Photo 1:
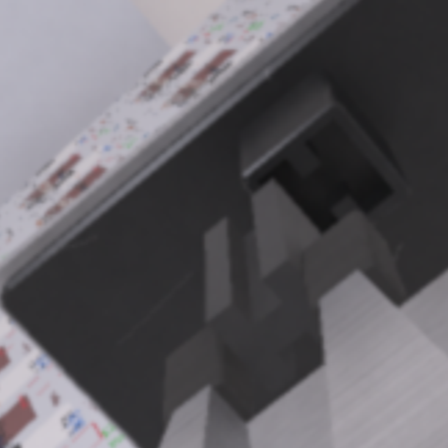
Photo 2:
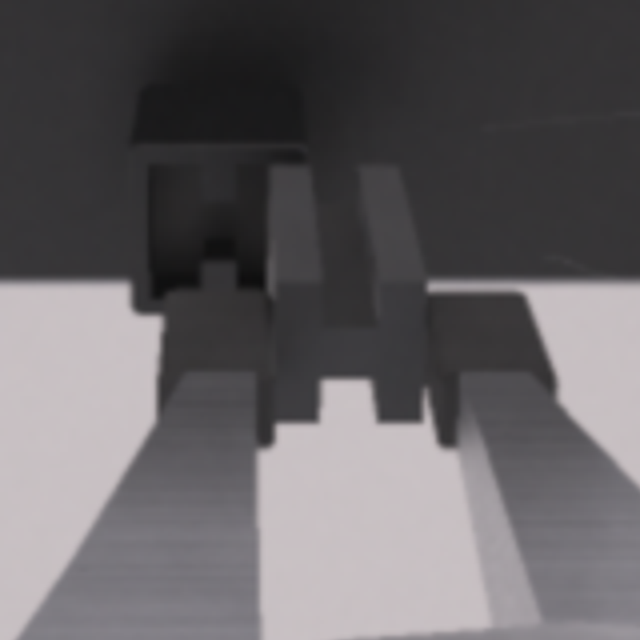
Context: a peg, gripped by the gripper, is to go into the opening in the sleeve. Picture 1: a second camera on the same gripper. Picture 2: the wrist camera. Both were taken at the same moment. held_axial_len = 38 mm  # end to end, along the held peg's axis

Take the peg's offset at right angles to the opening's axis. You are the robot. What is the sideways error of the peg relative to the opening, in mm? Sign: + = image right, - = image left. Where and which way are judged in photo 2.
+12.2 mm
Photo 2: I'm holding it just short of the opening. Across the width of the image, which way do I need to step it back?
To the left.
